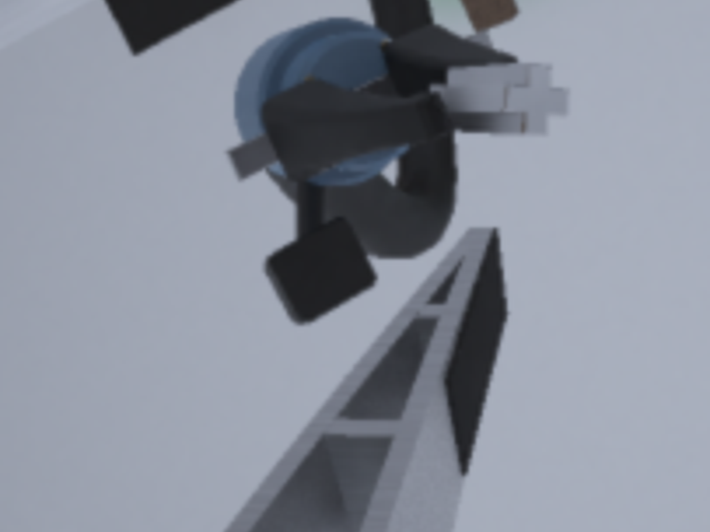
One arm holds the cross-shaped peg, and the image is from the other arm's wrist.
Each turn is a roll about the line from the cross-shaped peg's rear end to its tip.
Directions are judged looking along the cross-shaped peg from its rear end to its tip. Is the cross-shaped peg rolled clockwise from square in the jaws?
No
